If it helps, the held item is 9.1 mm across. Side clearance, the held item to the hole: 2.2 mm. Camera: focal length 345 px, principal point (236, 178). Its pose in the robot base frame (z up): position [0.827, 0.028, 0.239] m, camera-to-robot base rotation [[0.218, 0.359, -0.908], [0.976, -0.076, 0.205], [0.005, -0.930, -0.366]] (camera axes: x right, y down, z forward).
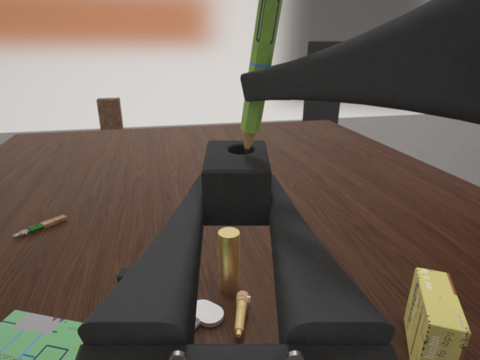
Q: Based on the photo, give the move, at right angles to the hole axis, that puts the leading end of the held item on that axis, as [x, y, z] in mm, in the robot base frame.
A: [-8.4, -0.5, 0.7]
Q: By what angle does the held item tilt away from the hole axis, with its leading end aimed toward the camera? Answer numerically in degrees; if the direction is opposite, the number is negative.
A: -4
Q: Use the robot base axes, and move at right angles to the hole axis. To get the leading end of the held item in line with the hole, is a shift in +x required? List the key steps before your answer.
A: Move right ≈ -2.5 mm, along [0.24, 0.97, 0.00]
Move away from the camera ≈ 8.0 mm, along [-0.97, 0.24, 0.09]
x: -2.5 × 0.24 + 8.0 × -0.97 = -8.4 mm
So: no
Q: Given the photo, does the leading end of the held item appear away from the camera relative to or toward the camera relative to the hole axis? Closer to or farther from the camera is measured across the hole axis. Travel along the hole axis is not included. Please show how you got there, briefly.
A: Leading end at (246, 153), hole at (241, 148)
Gap along the axis ≈ 0.9 mm
Pushed straight in, it lands at (246, 155)
Its miss has a component of 6.2 px toward the camera
Scale that way ≈ 0.77 px/mm
Offset = 6.2 / 0.77 = 8.1 mm
So: toward
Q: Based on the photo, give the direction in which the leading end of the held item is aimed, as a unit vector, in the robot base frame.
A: [-0.19, -0.08, -0.98]
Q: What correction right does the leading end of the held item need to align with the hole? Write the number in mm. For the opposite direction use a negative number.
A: -2.5
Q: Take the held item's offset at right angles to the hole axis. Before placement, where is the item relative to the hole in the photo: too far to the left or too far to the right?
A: It's too far to the right.
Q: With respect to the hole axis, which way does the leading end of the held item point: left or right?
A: left
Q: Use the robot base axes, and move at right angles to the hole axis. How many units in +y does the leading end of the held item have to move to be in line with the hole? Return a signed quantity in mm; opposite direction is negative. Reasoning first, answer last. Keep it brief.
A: Move right ≈ -2.5 mm, along [0.24, 0.97, 0.00]
Move away from the camera ≈ 8.0 mm, along [-0.97, 0.24, 0.09]
y: -2.5 × 0.97 + 8.0 × 0.24 = -0.5 mm
So: -0.5
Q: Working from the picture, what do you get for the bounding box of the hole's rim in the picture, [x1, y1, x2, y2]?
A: [227, 144, 254, 153]
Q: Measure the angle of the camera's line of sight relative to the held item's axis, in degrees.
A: 63°
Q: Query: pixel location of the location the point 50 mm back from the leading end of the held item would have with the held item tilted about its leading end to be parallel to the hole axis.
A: (247, 41)
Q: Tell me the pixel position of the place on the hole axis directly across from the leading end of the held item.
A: (241, 147)
